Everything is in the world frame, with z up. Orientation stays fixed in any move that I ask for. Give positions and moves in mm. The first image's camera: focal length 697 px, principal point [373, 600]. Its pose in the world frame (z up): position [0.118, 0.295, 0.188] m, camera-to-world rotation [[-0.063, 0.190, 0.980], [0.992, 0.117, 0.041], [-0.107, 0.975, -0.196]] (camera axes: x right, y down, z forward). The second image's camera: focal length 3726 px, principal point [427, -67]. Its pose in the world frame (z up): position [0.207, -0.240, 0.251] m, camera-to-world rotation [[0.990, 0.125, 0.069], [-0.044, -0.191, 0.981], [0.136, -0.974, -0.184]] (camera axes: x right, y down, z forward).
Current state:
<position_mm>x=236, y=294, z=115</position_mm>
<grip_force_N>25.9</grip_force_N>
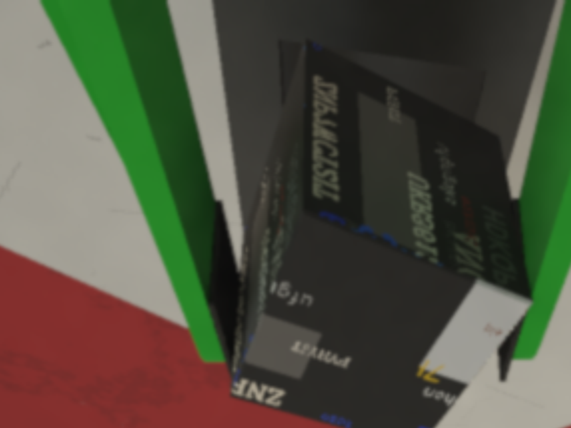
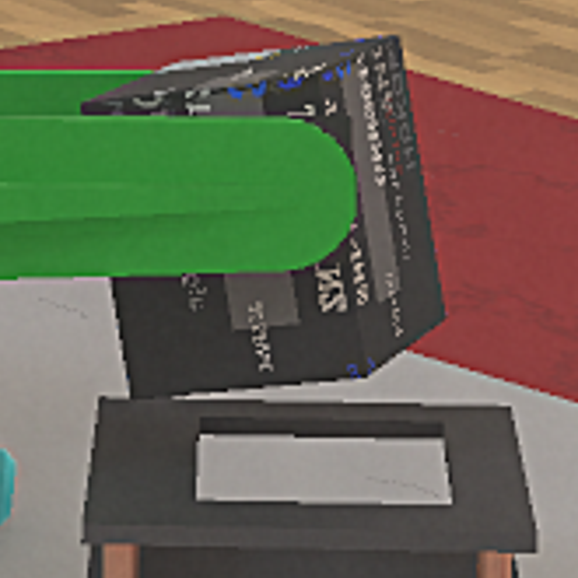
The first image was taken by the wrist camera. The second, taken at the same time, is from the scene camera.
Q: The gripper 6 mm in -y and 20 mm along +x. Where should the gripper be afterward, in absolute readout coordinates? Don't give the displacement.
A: x=256, y=288, z=115
